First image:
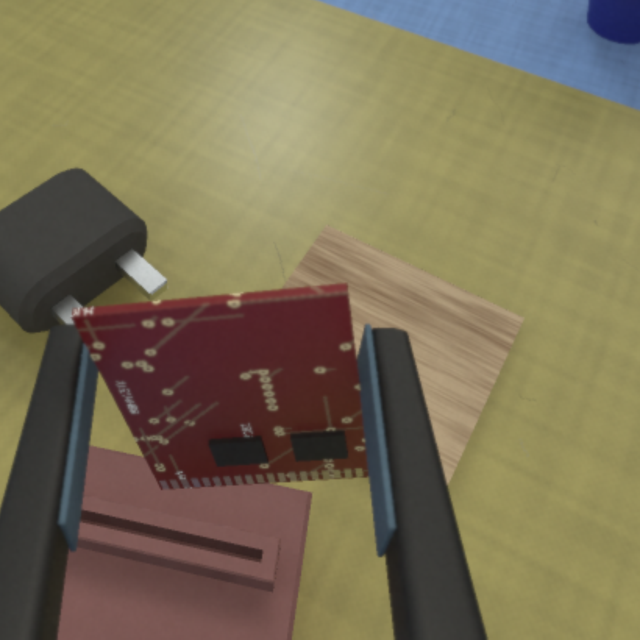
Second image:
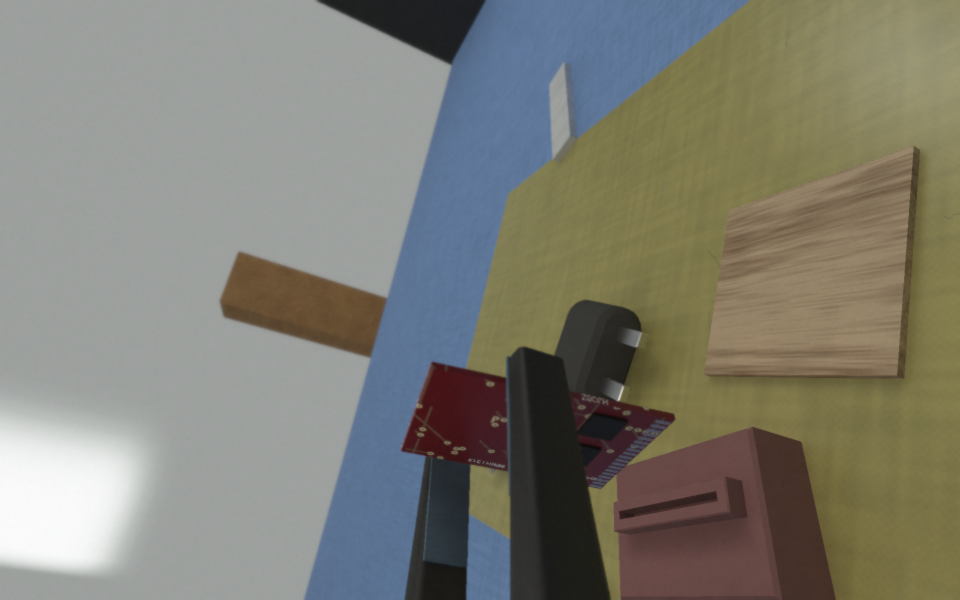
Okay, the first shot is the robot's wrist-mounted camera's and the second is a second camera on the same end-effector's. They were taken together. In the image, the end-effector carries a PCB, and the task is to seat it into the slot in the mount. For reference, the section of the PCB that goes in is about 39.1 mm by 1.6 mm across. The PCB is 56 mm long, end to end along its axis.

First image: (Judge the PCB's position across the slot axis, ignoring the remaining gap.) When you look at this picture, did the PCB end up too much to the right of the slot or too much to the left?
right

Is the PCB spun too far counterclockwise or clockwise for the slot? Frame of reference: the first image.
Counterclockwise

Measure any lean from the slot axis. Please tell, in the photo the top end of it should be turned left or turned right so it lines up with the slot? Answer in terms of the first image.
right

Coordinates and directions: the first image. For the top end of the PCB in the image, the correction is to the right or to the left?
right

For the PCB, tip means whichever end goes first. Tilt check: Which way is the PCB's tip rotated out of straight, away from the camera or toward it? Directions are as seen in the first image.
The tip is rotated 3.5° toward the camera.

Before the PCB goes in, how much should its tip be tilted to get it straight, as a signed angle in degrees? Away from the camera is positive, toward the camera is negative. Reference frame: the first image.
+3.5°

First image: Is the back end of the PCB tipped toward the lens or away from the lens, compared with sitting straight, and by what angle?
Away from the lens, 3.5°

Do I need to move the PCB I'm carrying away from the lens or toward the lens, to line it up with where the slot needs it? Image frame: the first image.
I need to move it toward the lens.
